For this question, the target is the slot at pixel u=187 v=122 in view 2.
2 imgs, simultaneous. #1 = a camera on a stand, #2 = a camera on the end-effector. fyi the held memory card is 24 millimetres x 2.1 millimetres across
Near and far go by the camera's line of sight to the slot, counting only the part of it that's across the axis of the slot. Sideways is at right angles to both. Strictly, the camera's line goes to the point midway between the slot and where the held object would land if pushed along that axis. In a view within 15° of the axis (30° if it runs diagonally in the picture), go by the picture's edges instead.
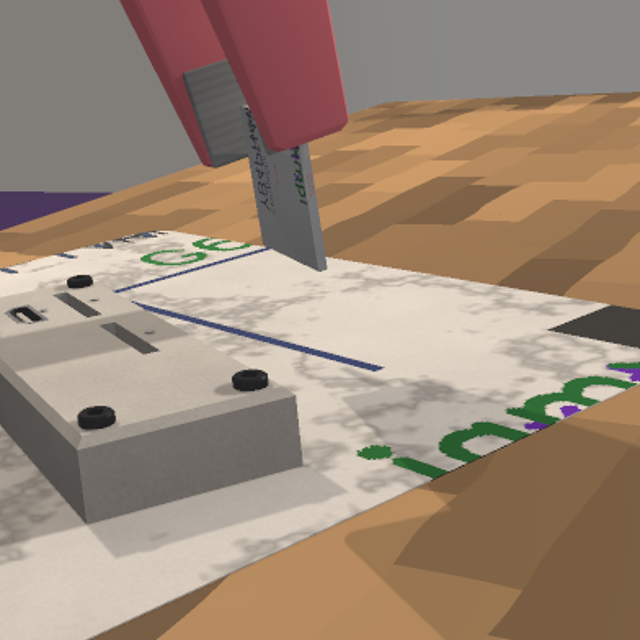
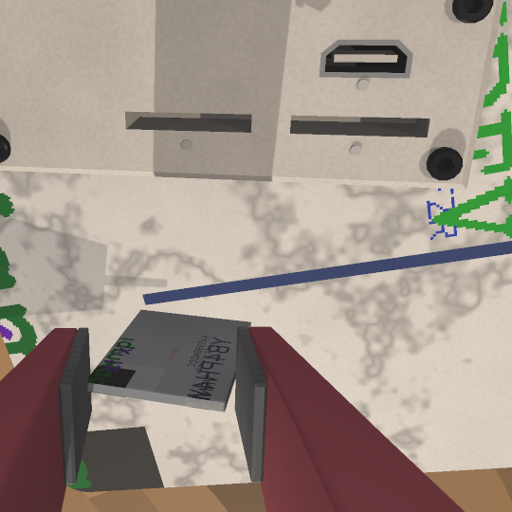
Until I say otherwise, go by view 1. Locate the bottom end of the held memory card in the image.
(294, 257)
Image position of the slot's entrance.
(128, 337)
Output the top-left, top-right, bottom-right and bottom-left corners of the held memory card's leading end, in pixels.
(263, 245), (271, 242), (327, 269), (318, 272)
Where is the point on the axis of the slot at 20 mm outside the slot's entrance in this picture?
(116, 240)
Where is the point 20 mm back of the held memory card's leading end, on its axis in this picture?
(279, 167)
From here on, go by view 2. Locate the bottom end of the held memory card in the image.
(195, 319)
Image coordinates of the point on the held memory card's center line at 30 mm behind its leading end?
(156, 390)
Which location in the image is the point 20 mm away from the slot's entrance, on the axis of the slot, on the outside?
(169, 146)
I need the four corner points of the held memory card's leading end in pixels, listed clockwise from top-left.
(141, 309), (251, 321), (250, 330), (141, 318)
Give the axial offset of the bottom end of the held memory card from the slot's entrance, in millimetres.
8.4 mm
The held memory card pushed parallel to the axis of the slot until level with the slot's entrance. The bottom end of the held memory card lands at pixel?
(200, 301)
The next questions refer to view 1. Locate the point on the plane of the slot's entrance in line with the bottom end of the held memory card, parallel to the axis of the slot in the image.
(297, 295)
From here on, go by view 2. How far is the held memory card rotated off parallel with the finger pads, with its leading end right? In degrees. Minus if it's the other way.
15.5
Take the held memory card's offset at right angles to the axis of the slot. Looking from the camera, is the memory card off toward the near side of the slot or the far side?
Far side
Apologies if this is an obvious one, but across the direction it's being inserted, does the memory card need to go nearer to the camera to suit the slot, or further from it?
nearer
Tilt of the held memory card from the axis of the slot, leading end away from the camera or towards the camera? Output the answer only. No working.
away
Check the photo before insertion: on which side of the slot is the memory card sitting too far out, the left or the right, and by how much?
The right, 17.3 mm
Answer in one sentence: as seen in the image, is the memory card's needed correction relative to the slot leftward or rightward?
Its needed correction is leftward.
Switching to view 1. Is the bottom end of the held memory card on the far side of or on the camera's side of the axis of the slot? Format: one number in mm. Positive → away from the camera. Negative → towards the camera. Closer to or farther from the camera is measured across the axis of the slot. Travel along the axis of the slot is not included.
18.7
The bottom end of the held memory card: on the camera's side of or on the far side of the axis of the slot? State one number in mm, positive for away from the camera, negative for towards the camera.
18.7
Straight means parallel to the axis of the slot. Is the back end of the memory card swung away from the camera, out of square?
No
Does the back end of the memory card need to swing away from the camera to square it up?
Yes
